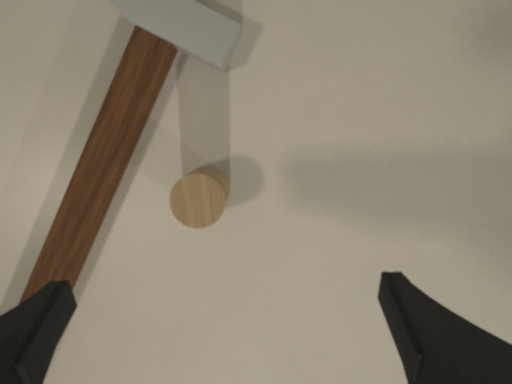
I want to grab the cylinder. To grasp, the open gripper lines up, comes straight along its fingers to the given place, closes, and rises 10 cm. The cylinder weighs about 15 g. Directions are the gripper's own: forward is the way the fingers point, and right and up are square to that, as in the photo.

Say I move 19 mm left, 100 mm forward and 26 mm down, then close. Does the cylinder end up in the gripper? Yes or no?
Yes

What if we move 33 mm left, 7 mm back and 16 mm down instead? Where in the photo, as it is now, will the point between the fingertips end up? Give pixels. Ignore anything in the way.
(111, 351)

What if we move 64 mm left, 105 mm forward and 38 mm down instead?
(127, 212)

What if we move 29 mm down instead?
(232, 357)

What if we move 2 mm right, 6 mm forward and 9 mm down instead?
(234, 297)
